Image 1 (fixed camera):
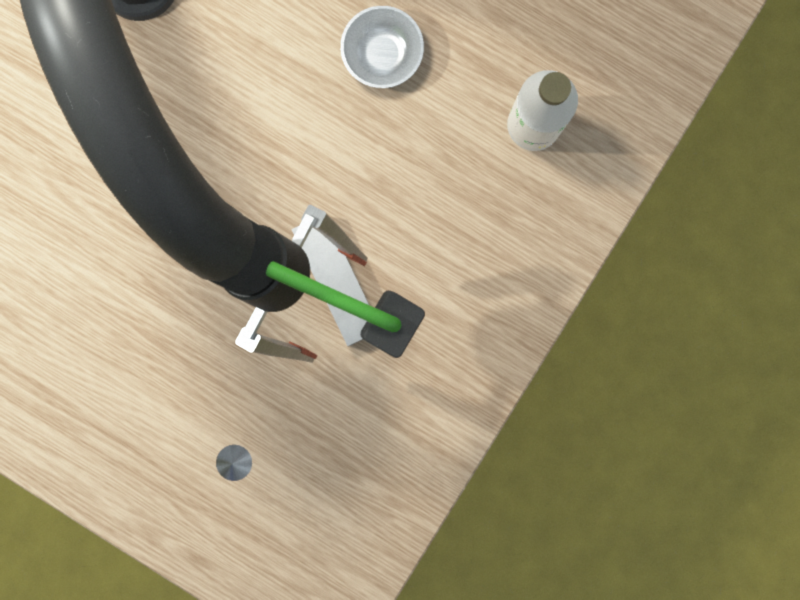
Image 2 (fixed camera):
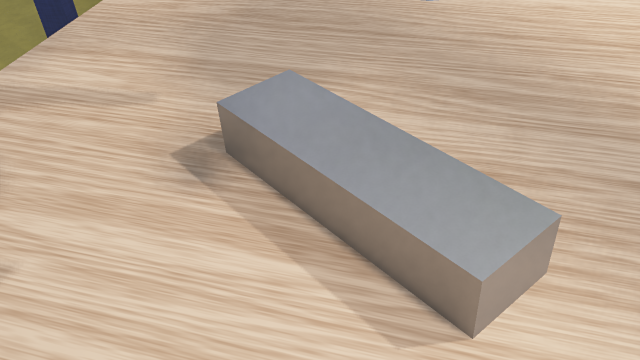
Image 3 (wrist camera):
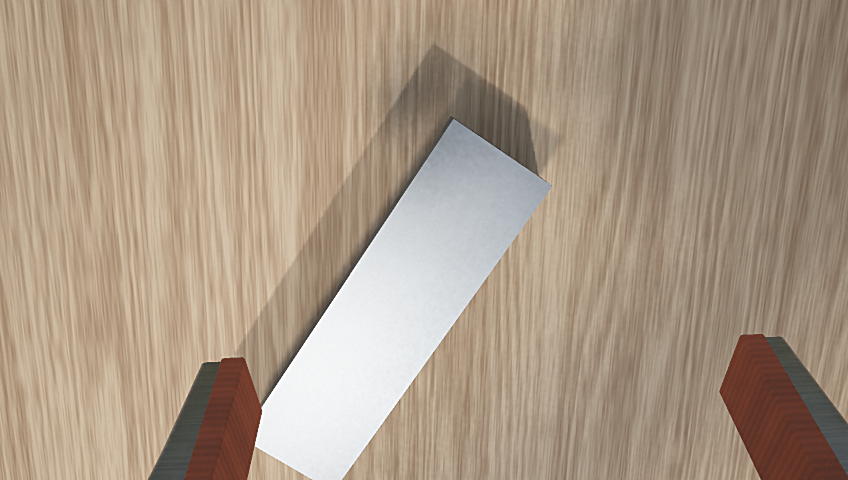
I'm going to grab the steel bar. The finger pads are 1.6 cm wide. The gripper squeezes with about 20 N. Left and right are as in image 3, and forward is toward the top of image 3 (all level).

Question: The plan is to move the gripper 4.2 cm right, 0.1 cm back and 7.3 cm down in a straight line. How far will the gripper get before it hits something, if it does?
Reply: All the way
